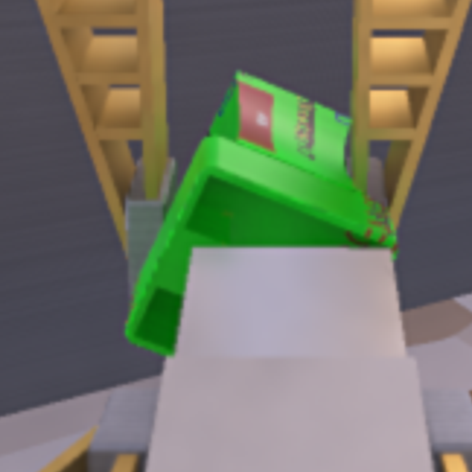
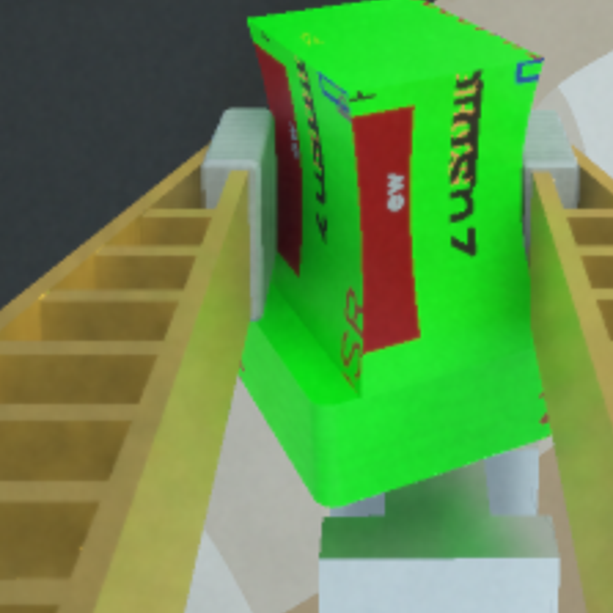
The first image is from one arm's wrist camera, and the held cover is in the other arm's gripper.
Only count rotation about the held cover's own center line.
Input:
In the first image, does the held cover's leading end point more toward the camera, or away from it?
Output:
Toward

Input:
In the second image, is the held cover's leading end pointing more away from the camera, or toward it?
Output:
Away

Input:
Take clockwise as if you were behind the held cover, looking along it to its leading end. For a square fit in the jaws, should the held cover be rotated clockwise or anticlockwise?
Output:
Clockwise

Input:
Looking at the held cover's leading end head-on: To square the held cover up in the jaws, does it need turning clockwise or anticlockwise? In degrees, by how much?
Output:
Anticlockwise, 25°
